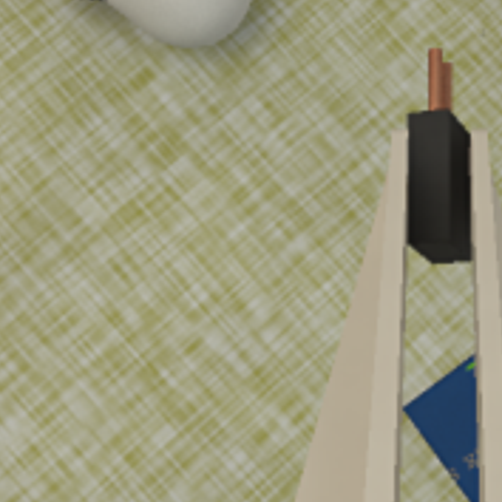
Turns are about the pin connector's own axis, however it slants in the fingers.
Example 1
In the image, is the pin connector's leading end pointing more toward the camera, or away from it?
away

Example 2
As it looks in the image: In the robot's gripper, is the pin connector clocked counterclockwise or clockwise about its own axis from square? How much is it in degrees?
counterclockwise, 17°

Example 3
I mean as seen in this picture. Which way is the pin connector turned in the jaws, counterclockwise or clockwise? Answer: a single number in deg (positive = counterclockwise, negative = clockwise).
17
